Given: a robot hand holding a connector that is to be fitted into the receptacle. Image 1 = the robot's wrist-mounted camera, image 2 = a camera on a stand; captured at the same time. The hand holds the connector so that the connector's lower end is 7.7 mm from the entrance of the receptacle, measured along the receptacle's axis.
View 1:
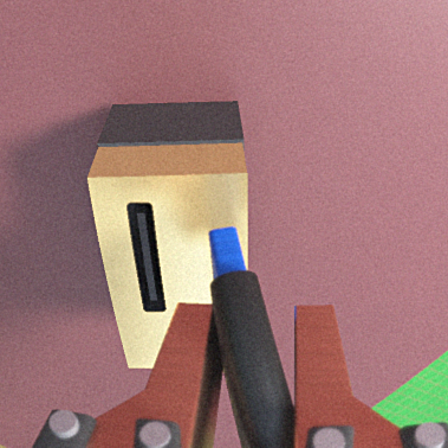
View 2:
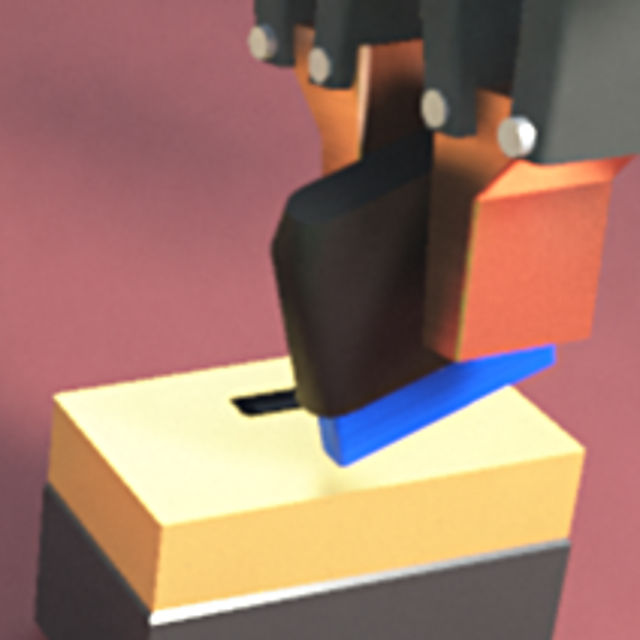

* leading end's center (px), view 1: (224, 269)
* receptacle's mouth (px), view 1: (147, 261)
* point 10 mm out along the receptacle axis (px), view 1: (144, 289)
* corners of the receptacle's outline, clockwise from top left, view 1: (125, 202), (152, 201), (167, 312), (143, 312)
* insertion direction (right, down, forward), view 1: [-0.16, -0.42, 0.89]
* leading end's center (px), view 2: (438, 405)
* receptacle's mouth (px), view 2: (342, 390)
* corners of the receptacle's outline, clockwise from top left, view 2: (225, 398), (435, 363), (458, 383), (245, 418)
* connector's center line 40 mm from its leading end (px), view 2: (410, 190)
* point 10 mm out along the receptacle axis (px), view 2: (350, 331)
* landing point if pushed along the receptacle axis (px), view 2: (430, 451)
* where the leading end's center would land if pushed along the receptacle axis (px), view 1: (223, 249)

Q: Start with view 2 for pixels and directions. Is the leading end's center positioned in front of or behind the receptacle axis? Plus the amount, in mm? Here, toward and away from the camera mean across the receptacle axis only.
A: in front, 13.6 mm

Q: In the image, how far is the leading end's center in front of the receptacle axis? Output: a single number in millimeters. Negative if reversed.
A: 13.6

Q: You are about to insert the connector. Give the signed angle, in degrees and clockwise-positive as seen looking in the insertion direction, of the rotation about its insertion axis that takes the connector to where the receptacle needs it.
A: +2°

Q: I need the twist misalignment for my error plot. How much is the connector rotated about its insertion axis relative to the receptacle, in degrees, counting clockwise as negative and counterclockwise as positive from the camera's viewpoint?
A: 2°

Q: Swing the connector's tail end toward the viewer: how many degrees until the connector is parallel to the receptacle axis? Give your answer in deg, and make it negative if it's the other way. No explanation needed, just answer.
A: -17

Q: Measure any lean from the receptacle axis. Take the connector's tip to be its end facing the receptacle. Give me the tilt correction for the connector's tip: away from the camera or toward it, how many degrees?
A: Toward the camera, 17°

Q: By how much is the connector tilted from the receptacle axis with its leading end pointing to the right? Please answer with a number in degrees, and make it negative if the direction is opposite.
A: 11

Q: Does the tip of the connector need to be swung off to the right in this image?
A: No.

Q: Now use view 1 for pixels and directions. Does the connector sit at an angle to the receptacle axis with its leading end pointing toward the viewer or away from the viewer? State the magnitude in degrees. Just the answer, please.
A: toward, 19°
